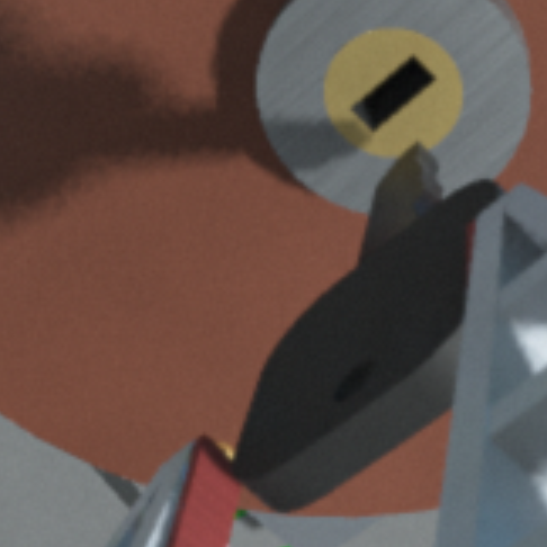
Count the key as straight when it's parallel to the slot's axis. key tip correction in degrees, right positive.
-2

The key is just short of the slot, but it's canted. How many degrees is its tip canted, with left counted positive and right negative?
-2°

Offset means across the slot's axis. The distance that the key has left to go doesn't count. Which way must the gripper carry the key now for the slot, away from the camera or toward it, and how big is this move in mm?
Toward the camera, 3.3 mm.

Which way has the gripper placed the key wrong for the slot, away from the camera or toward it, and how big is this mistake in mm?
Away from the camera, 3.3 mm.

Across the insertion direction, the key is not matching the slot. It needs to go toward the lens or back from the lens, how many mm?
Toward the lens, 3.3 mm.

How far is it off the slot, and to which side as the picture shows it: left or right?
3.4 mm to the right
